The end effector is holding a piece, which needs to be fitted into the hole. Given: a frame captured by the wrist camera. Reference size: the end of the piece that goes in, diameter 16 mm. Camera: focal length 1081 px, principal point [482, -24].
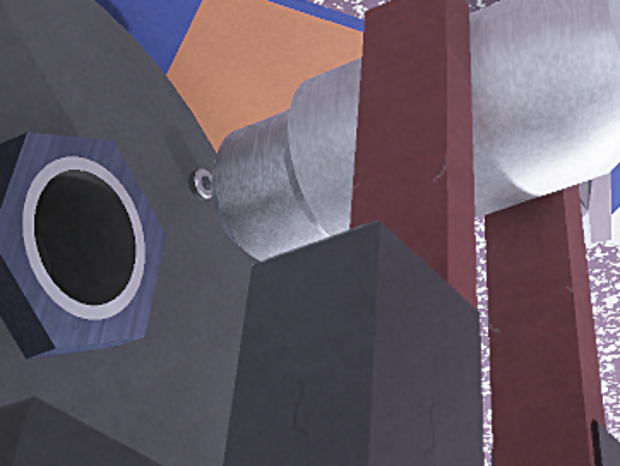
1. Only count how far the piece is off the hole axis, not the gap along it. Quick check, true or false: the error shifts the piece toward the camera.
False
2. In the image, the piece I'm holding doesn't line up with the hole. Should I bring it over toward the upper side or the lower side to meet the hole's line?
upper
